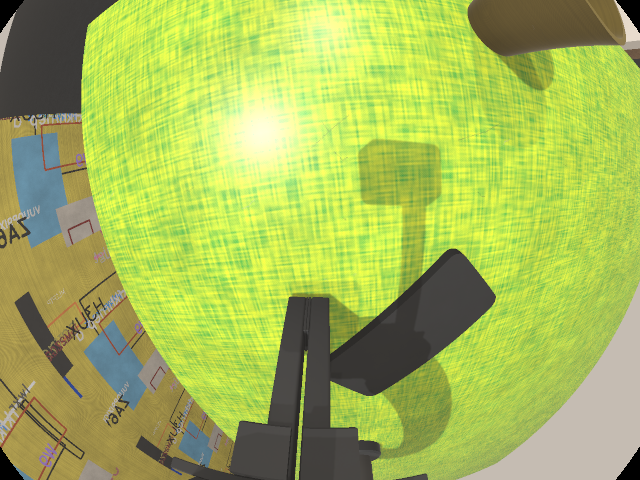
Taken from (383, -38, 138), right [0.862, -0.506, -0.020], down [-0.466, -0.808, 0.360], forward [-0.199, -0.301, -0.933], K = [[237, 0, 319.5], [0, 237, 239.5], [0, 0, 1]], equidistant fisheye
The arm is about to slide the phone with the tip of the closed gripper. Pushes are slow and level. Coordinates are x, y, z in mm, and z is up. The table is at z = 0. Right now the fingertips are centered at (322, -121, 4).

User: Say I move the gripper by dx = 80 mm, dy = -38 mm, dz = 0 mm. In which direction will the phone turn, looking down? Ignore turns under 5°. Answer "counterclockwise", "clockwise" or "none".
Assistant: clockwise

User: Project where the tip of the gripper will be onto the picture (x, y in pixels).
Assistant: (430, 296)

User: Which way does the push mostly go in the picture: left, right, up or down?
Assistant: right

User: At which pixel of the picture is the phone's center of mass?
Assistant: (408, 338)

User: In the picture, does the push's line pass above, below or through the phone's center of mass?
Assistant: Above it
